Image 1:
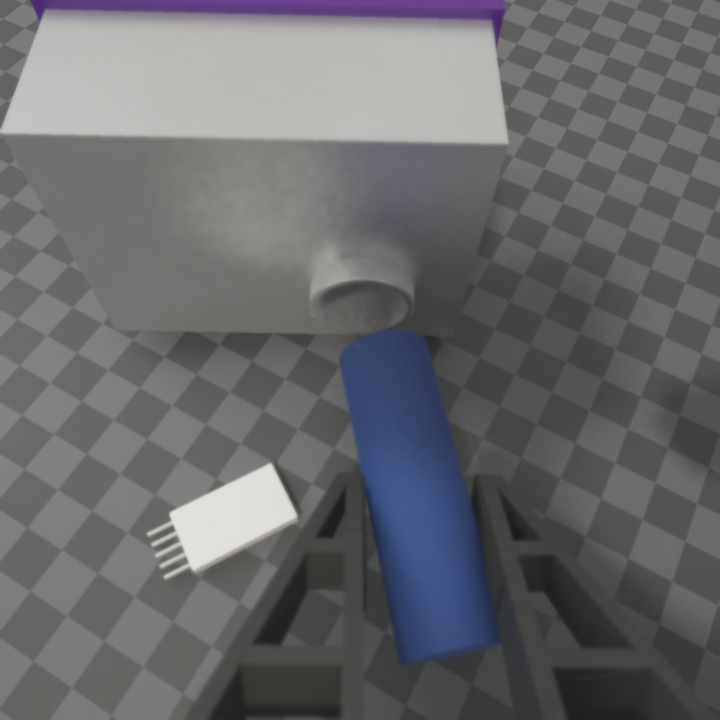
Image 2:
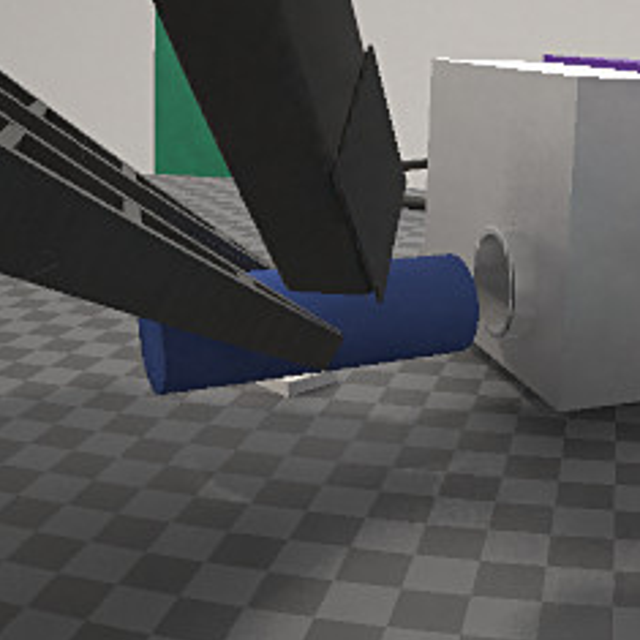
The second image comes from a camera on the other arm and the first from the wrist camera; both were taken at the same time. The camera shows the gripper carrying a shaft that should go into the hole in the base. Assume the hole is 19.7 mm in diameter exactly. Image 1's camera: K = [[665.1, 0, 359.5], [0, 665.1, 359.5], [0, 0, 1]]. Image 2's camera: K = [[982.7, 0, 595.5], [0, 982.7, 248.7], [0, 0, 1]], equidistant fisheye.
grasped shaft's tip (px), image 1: (383, 354)
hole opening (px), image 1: (362, 309)
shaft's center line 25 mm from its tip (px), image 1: (409, 464)
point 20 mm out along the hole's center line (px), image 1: (361, 392)
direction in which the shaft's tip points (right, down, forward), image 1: [-0.19, -0.86, 0.47]
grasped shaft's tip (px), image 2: (453, 302)
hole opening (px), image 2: (491, 282)
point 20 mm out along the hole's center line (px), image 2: (395, 288)
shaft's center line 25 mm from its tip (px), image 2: (335, 317)
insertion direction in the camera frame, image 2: [0.89, -0.04, 0.46]
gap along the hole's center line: 0.0098 m
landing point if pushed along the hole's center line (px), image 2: (499, 299)
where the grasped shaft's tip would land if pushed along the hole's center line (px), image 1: (382, 315)

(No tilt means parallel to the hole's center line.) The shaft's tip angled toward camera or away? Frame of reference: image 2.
away

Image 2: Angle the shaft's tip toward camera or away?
toward

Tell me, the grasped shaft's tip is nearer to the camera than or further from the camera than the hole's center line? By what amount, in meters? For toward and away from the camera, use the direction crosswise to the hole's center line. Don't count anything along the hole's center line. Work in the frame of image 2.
0.0038 m nearer

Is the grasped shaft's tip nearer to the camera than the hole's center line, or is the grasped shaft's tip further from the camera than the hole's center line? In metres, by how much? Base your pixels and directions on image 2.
0.0038 m nearer

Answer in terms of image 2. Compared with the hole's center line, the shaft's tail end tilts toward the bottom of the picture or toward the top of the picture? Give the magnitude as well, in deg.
3° down

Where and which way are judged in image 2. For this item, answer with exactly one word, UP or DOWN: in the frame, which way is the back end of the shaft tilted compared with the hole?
DOWN

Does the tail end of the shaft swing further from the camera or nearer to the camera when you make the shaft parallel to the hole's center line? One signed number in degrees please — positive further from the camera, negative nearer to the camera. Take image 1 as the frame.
0
